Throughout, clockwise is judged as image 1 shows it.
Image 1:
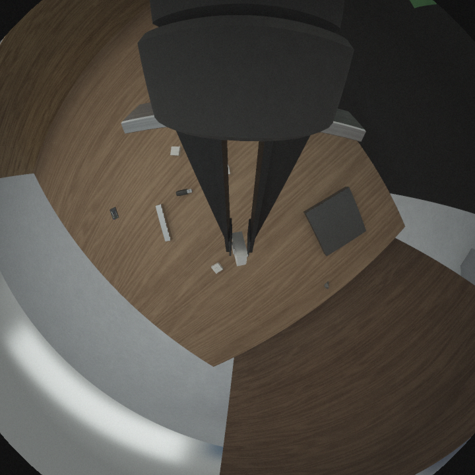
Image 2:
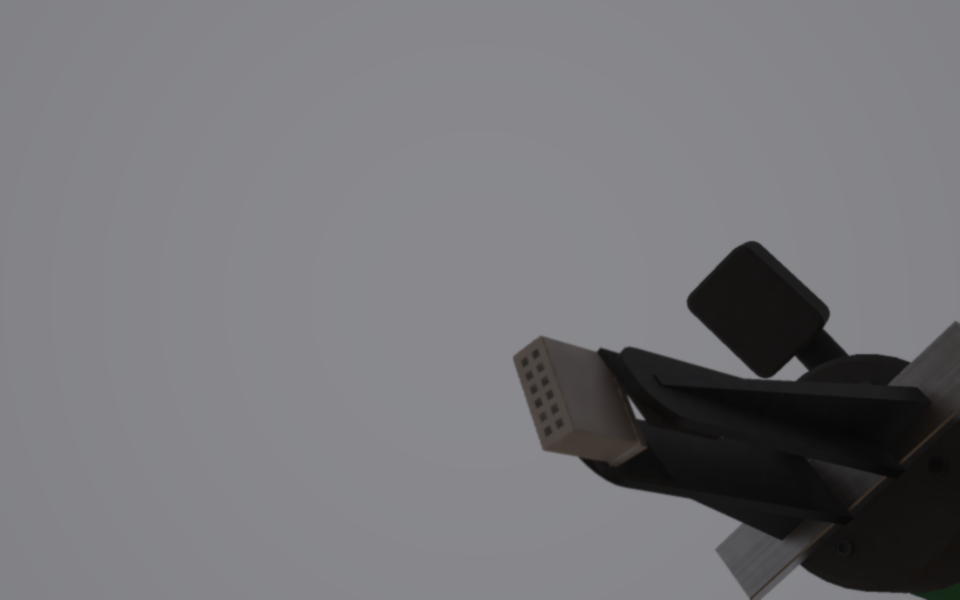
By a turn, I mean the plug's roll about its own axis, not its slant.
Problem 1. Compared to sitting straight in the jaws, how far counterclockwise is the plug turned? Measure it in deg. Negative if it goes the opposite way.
+14

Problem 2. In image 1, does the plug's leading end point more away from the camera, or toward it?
away
